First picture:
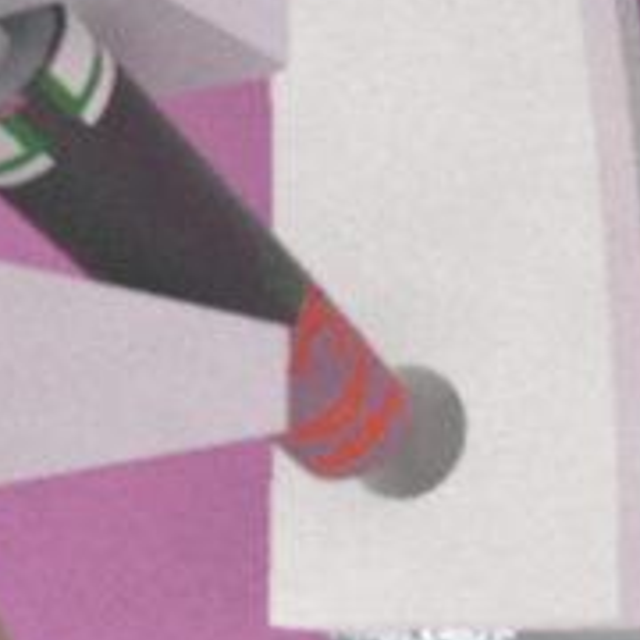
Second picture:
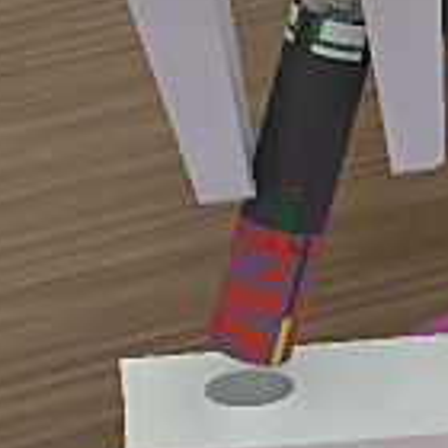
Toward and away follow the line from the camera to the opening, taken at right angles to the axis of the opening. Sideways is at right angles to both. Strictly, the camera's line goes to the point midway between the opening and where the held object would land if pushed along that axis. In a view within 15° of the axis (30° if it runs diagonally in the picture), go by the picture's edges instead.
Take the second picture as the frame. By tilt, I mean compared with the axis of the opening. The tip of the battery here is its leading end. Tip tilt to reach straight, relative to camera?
2° away from the camera.

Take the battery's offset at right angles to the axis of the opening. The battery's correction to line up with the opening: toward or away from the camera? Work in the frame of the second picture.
Toward

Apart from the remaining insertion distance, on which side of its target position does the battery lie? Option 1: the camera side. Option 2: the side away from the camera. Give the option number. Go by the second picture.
2

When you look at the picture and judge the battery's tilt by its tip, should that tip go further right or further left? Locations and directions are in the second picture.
The tip should go further right.

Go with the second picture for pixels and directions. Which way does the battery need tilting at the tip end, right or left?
Right

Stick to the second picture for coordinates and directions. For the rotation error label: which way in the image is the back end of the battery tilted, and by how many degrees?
Right, 17°
